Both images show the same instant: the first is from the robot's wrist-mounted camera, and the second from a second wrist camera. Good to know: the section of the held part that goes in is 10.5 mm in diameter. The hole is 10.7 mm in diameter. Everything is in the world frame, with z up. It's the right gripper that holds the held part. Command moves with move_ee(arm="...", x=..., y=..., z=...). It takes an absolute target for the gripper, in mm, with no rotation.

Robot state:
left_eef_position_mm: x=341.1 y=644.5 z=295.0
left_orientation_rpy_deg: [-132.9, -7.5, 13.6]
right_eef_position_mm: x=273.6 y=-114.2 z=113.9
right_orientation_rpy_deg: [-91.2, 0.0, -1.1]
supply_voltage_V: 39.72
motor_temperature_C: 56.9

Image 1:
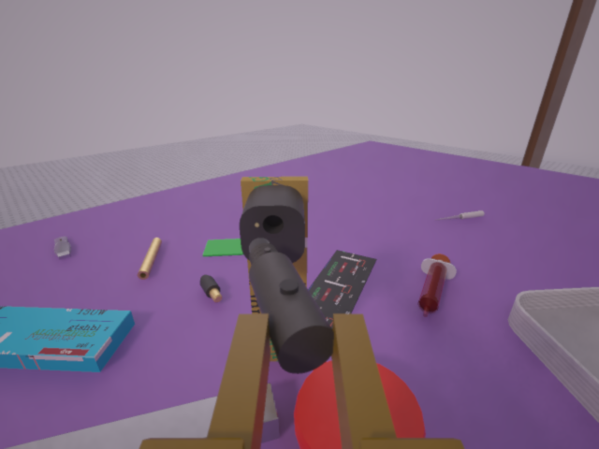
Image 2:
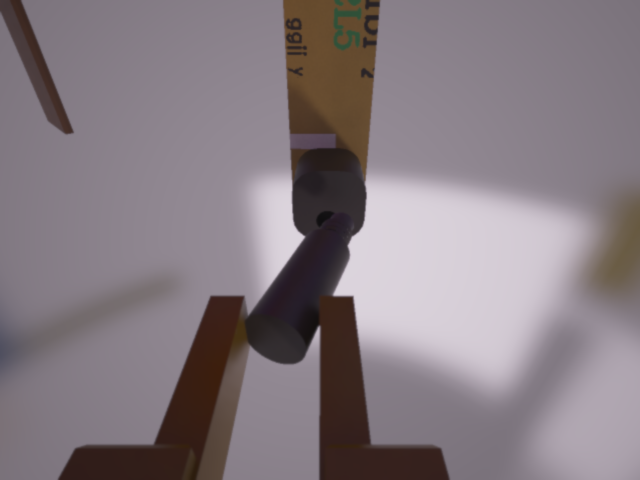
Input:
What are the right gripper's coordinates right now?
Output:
x=273.6 y=-114.2 z=113.9
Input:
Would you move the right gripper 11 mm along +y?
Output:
move_ee(arm="right", x=273.6, y=-103.2, z=113.9)
